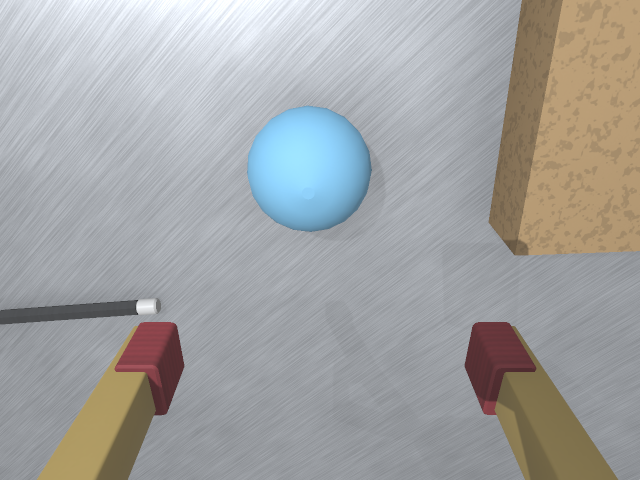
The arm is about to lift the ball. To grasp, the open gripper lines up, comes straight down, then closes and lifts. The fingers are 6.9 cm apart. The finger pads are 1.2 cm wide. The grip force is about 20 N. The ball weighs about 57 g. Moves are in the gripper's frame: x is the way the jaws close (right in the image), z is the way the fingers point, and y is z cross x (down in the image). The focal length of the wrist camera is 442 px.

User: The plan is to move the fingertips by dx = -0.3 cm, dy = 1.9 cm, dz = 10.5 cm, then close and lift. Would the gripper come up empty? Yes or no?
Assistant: Yes

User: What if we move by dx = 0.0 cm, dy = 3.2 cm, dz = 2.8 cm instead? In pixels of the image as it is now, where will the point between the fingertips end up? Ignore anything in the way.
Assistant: (323, 363)

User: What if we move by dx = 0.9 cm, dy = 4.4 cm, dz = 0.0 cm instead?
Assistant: (354, 464)

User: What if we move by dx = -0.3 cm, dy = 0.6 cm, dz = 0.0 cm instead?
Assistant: (311, 362)

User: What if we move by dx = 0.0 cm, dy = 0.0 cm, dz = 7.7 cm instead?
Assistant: (322, 213)

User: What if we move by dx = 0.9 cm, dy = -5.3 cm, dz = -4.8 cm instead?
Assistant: (430, 251)

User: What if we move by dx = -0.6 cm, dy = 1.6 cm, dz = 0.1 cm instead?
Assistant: (299, 390)

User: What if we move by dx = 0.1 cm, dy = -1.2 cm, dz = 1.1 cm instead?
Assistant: (328, 280)

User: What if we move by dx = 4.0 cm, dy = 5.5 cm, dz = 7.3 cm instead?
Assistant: (411, 331)
